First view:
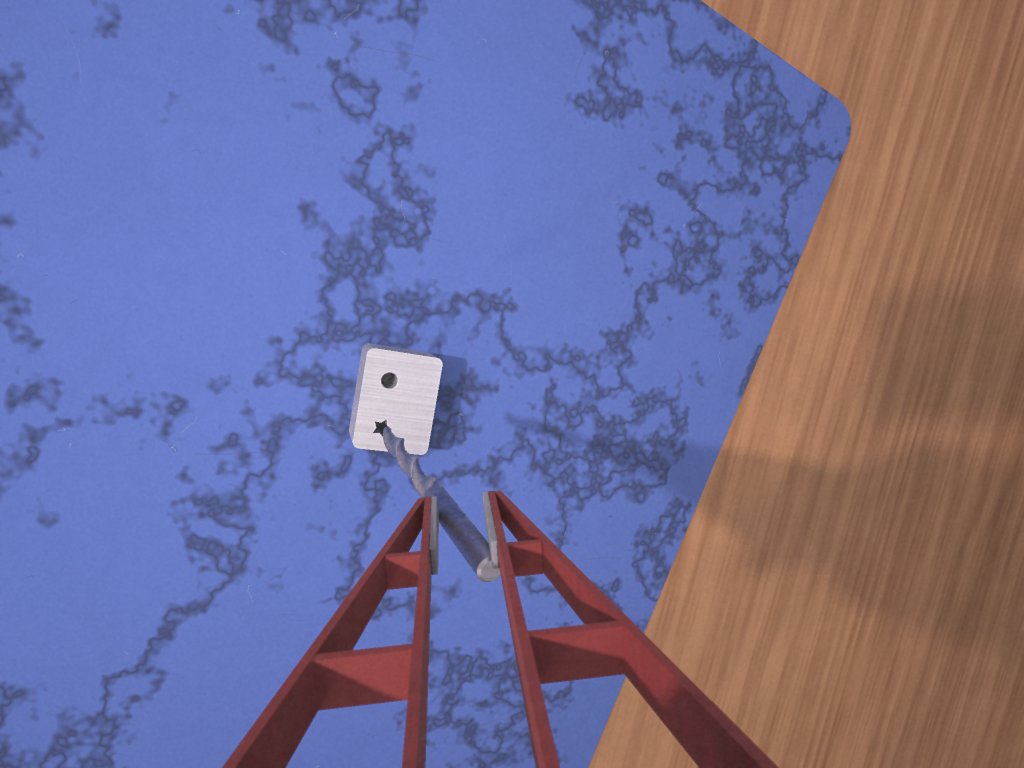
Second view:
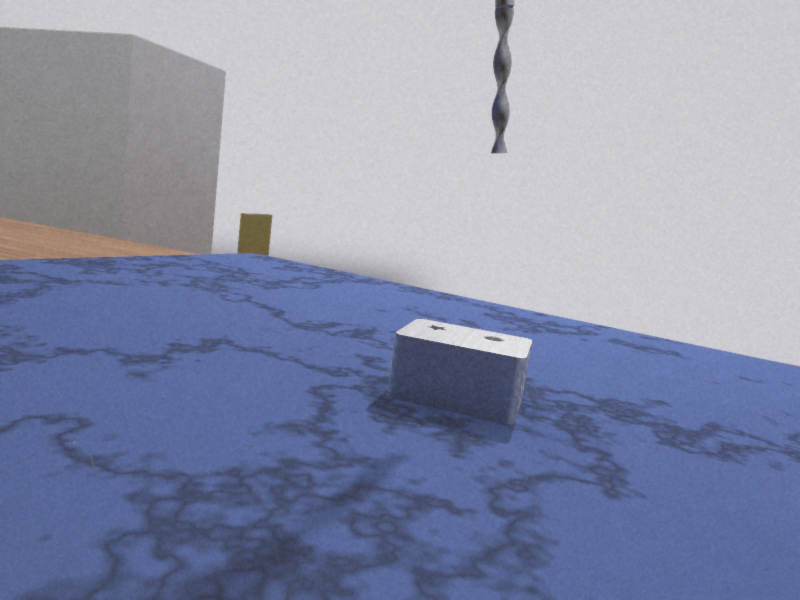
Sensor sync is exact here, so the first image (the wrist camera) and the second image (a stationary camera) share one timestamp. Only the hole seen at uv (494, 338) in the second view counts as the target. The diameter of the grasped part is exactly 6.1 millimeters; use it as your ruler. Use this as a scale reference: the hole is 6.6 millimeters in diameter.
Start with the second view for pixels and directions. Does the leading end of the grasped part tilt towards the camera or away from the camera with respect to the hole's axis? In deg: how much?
away, 8°
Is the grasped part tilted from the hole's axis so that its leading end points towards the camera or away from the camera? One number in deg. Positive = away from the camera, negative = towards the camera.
+8
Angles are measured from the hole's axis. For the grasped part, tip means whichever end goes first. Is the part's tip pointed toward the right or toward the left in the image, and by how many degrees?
Toward the right, 7°
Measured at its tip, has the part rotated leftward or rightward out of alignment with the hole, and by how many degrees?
Rightward, 7°
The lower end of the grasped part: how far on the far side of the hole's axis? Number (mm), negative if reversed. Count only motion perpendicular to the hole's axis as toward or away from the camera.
+8
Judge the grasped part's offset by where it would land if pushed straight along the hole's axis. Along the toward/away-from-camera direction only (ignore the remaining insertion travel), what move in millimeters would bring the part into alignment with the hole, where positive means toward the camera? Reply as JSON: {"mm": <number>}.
{"mm": 8}
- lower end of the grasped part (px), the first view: (388, 435)
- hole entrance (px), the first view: (389, 380)
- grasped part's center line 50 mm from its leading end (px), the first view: (441, 503)
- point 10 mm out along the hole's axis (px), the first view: (393, 384)
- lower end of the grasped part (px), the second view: (499, 153)
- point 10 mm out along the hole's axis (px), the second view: (498, 309)
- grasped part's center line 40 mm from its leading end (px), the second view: (503, 24)
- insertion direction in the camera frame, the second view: [-0.13, 0.98, 0.17]
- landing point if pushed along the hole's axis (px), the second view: (471, 330)
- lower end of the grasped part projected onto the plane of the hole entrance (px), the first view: (368, 399)
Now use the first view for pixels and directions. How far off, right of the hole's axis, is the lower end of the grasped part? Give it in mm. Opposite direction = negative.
-9
